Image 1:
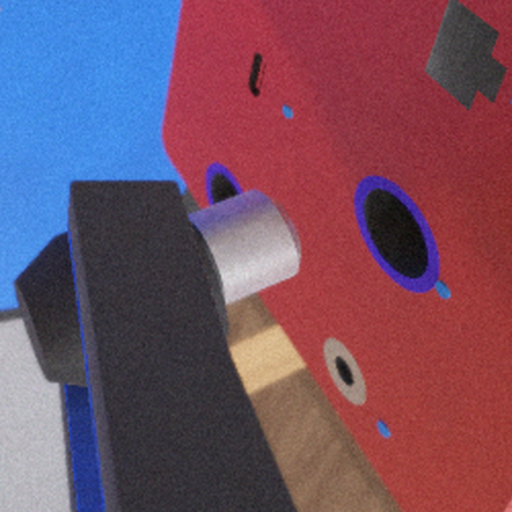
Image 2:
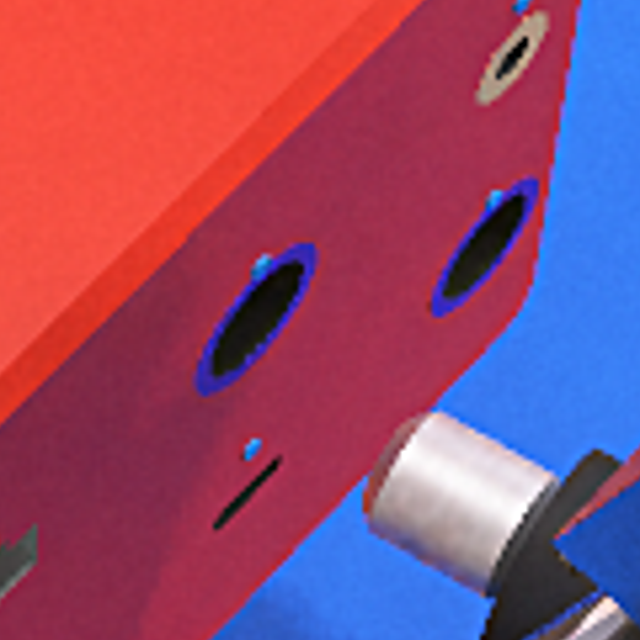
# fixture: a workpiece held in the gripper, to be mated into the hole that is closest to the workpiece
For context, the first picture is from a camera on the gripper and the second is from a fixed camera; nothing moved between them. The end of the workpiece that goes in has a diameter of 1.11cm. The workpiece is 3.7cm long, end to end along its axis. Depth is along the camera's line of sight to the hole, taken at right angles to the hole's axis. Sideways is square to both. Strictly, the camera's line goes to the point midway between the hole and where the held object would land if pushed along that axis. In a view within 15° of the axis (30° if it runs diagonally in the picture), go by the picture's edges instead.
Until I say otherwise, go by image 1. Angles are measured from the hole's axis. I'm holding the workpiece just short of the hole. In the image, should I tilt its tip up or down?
Down
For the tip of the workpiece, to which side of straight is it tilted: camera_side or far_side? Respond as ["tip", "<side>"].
["tip", "camera_side"]
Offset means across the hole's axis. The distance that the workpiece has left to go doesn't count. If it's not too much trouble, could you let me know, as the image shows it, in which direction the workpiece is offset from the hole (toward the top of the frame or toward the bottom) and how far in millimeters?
Toward the top of the frame, 4.5 mm
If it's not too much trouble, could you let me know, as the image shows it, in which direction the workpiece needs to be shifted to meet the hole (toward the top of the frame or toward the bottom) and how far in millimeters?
Toward the bottom of the frame, 4.5 mm
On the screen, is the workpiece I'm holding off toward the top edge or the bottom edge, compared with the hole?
top
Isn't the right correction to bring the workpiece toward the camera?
Yes
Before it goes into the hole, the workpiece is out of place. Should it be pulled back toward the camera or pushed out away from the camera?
Pulled back
